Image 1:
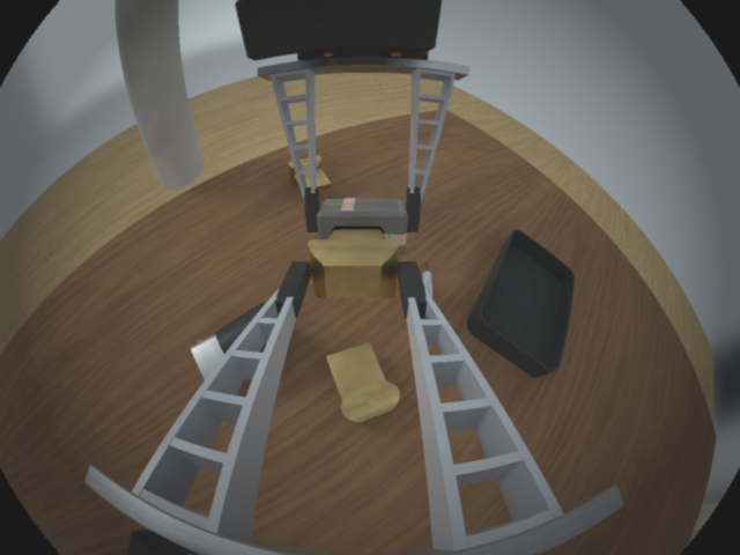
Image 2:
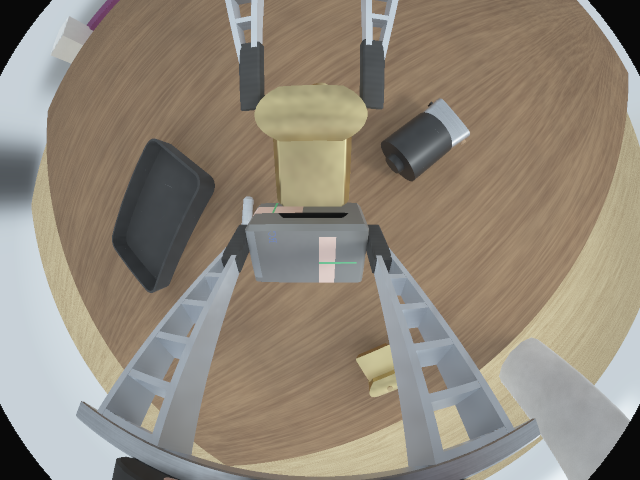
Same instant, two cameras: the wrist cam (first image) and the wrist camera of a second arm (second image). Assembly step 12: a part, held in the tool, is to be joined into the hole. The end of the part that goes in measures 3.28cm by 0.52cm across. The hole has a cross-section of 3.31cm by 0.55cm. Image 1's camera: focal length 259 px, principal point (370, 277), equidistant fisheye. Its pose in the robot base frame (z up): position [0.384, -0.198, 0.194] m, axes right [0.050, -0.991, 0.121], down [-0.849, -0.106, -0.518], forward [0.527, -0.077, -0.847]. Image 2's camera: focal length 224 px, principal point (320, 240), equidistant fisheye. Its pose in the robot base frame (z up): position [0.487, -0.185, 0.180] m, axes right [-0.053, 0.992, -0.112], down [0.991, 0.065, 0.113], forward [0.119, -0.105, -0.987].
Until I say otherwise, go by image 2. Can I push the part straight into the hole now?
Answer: Yes. It's lined up and straight, so guide it straight in.
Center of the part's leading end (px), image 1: (357, 233)
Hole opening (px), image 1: (357, 229)
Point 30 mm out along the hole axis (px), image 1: (355, 253)
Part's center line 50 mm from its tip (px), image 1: (352, 281)
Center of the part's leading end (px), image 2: (312, 204)
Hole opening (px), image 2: (313, 215)
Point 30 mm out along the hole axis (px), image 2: (312, 149)
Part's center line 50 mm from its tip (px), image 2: (311, 88)
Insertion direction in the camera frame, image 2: [0.00, 0.85, 0.53]
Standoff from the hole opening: 5.5 mm
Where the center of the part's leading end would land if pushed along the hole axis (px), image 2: (313, 215)
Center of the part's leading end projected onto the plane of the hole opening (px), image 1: (357, 229)
